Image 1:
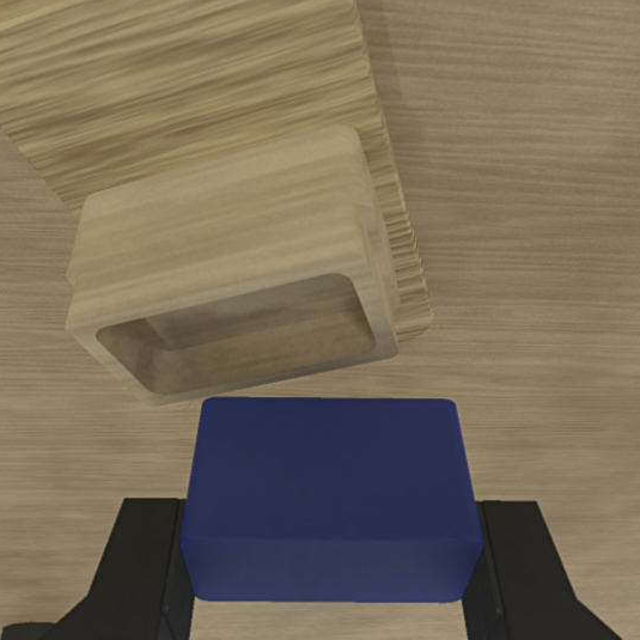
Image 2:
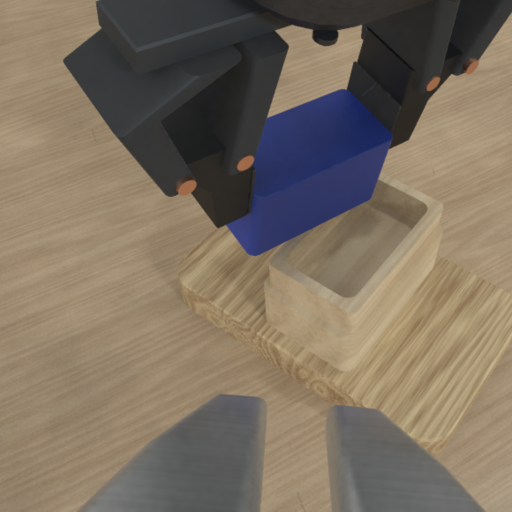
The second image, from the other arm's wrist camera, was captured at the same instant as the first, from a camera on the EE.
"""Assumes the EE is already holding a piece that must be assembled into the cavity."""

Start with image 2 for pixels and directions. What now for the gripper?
Swing the piece's rear end 8° left and 4° to the far side, pivoting on its leading end. Twist it 18° counterclockwise, as seen from its rear end. Move the piece 21.5 mm right. Then slide it straight in.
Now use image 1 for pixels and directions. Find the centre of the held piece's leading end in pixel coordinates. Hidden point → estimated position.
(327, 434)
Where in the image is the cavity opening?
(240, 341)
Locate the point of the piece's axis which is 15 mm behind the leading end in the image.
(328, 505)
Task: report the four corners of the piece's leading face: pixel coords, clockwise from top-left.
(200, 395), (458, 397), (439, 469), (213, 467)
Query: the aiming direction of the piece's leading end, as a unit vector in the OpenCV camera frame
[0.00, -0.68, 0.73]
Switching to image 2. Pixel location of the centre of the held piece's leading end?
(293, 199)
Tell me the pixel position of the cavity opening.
(359, 232)
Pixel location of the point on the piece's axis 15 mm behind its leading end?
(300, 167)
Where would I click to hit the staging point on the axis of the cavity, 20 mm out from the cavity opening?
(364, 189)
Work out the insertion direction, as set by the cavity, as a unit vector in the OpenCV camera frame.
[-0.01, 0.63, 0.77]
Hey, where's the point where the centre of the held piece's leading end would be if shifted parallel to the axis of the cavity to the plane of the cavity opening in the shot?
(293, 227)
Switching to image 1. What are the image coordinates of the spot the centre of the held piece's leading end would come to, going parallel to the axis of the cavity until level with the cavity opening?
(323, 376)
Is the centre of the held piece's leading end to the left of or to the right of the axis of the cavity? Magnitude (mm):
16.4 mm right
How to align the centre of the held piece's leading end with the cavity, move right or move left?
Left
